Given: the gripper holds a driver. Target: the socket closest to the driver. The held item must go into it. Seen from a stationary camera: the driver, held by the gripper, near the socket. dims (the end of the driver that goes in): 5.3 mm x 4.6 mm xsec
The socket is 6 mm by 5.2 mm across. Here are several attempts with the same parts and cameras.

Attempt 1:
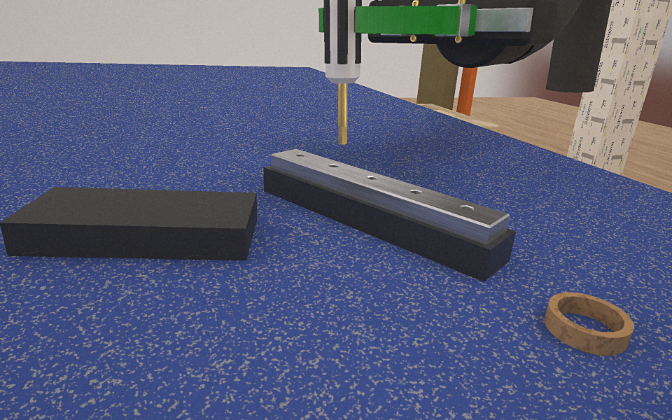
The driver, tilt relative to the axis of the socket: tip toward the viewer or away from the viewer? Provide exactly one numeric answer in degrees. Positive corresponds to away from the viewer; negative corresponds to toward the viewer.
0
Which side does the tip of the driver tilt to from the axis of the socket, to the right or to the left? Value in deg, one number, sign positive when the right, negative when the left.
3
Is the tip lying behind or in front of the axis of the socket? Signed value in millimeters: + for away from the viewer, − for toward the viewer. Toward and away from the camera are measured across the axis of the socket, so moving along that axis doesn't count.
-2.6
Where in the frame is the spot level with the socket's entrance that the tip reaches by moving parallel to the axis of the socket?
[341, 167]

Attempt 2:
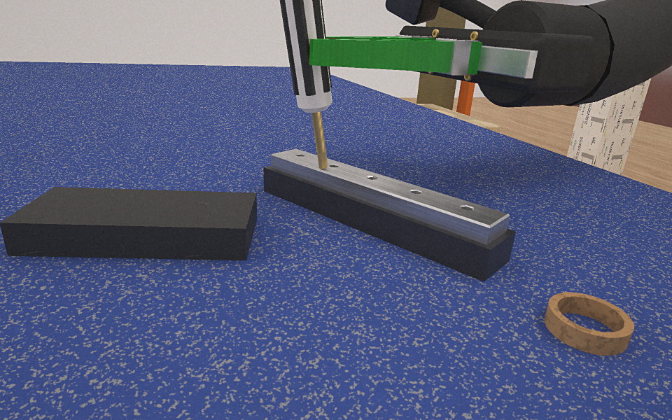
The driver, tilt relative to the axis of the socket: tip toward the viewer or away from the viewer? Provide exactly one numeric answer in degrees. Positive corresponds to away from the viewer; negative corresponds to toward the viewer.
6
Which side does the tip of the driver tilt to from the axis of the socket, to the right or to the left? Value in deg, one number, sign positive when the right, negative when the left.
9
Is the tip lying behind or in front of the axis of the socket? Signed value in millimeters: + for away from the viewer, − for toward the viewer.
-6.3
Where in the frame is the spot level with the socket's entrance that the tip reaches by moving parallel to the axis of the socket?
[323, 168]

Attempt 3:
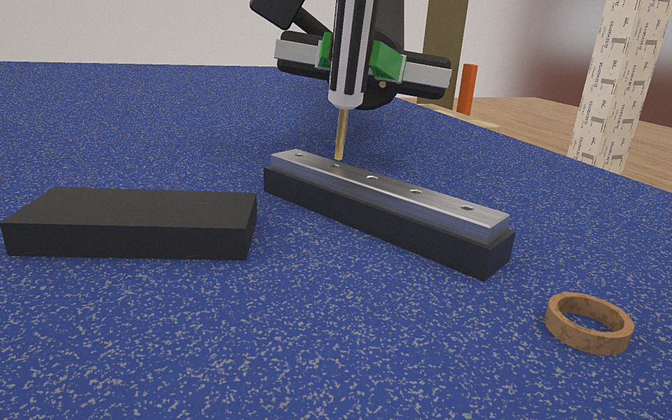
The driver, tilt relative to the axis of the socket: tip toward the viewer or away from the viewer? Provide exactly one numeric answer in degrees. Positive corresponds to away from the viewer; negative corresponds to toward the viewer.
15
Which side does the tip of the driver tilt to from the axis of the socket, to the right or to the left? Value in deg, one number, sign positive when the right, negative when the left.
-3
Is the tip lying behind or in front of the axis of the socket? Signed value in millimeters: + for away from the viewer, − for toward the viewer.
2.9
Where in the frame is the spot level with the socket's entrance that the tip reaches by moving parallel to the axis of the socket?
[337, 164]

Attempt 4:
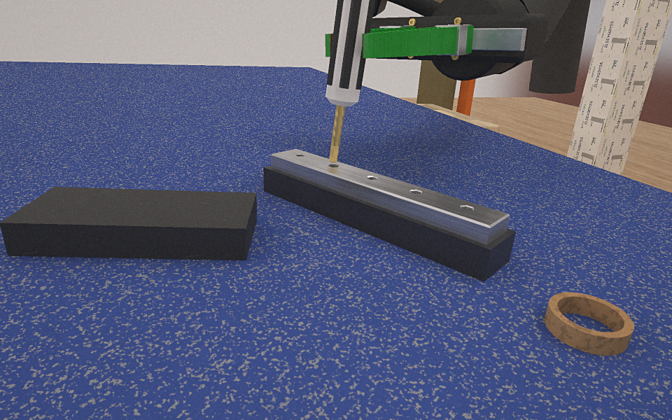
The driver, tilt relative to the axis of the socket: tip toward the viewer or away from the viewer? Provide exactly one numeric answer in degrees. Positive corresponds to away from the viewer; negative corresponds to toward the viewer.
0
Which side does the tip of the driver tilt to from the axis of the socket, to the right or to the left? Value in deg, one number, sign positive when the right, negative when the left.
-5
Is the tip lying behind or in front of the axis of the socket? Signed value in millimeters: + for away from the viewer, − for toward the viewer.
4.0
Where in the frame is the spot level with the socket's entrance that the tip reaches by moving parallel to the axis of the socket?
[332, 163]

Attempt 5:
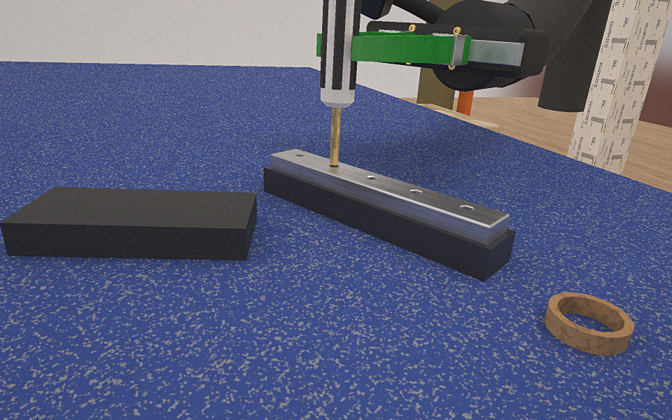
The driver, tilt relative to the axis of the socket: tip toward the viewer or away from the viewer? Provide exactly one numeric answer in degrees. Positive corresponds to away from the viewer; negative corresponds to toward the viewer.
0
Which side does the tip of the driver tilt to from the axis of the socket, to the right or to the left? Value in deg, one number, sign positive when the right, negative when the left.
0
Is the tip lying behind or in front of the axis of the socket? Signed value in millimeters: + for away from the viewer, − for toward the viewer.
0.0
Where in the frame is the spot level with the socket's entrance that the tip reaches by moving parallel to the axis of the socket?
[333, 165]

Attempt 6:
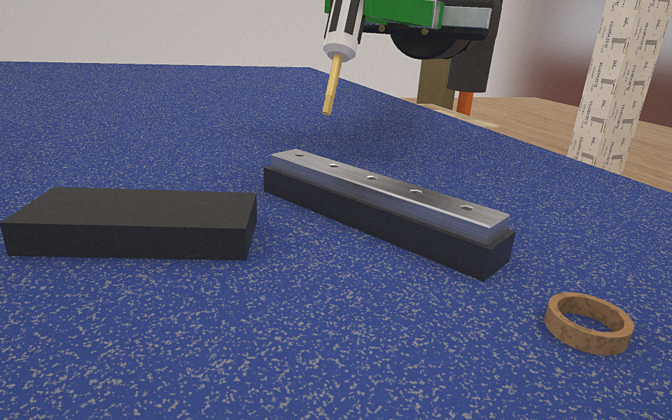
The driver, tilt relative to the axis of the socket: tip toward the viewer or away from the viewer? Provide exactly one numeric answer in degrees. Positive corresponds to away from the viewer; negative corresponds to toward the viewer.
-30
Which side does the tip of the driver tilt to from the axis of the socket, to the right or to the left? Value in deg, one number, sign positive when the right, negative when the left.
-9
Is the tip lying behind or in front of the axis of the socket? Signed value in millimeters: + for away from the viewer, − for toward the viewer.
-5.4
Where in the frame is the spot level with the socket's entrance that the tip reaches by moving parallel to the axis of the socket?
[323, 168]
